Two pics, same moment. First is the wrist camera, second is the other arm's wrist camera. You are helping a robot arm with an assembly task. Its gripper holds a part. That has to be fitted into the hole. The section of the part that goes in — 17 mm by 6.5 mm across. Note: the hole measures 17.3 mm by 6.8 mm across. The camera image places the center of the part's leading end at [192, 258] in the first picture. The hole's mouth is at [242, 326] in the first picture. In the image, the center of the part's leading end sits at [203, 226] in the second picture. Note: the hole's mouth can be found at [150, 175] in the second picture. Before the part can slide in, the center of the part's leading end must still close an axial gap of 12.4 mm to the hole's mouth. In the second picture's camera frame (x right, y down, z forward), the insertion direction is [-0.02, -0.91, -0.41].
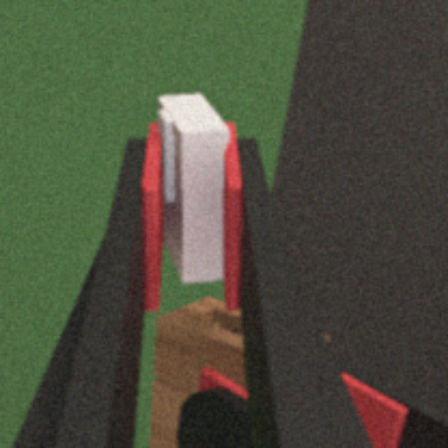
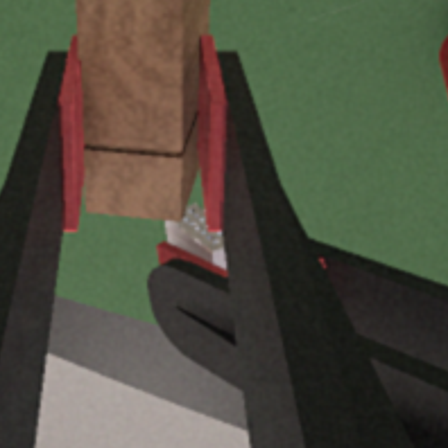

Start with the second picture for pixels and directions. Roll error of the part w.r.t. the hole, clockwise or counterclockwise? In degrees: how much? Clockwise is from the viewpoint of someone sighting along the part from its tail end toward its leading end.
39.3 degrees clockwise
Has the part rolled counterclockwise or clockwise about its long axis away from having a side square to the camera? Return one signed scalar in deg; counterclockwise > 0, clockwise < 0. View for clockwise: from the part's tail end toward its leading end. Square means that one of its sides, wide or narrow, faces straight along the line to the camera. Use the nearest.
-25.6
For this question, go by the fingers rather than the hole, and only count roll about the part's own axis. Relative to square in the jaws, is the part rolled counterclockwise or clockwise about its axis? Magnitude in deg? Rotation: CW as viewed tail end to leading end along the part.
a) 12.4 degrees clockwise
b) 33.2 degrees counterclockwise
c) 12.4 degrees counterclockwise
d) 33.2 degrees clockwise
c
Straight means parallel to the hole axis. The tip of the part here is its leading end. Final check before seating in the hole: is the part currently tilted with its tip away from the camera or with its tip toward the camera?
It is tilted with its tip 3.5° away from the camera.
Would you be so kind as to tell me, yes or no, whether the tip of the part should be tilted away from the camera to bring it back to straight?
No
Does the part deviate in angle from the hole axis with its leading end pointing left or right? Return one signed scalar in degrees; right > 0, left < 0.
-8.1
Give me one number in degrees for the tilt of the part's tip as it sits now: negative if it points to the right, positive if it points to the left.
+8.1°
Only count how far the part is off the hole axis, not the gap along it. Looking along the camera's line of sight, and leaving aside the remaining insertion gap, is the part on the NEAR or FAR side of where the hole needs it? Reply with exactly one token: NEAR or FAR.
FAR
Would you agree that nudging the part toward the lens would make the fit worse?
No
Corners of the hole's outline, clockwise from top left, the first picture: [189, 318], [213, 308], [296, 335], [274, 346]
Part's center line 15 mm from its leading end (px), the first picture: [191, 171]
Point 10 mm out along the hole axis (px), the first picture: [247, 270]
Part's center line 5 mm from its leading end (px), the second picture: [207, 251]
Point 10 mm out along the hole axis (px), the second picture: [151, 227]
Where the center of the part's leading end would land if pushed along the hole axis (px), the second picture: [204, 163]
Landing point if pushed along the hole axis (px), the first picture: [187, 329]
